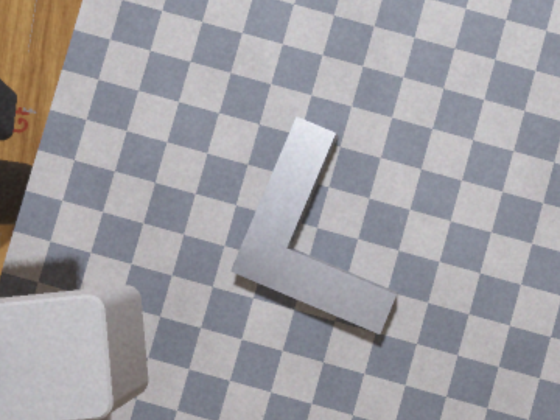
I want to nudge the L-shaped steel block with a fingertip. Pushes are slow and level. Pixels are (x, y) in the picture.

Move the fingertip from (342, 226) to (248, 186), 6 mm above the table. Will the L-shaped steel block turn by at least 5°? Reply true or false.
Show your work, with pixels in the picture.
In the picture, it goes mostly left.
The center of mass is at (305, 238).
The push's line passes above the center of mass.
Pushing left, above the center of mass, turns it counterclockwise.
Answer: true
